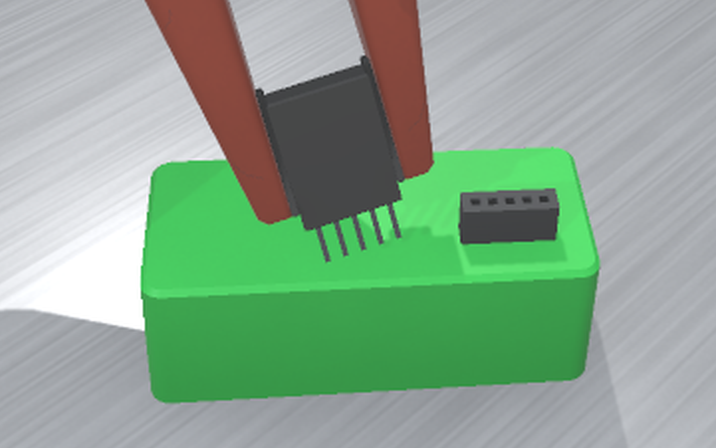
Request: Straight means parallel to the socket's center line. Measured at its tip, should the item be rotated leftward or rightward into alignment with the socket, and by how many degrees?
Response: Leftward, 15°
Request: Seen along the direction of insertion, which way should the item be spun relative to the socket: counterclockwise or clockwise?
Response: It should be spun clockwise.
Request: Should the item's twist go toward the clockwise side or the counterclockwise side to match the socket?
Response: clockwise
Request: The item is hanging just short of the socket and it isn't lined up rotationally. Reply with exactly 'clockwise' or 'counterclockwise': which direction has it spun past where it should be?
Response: counterclockwise
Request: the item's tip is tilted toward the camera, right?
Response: yes
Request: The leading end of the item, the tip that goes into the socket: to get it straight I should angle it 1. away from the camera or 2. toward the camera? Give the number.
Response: 1
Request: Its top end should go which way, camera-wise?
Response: Toward the camera.
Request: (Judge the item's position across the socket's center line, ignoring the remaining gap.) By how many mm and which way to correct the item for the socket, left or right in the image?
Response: 20 mm right
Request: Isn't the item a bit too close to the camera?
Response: Yes
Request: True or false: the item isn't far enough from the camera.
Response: True
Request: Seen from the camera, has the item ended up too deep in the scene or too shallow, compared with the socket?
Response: Too shallow
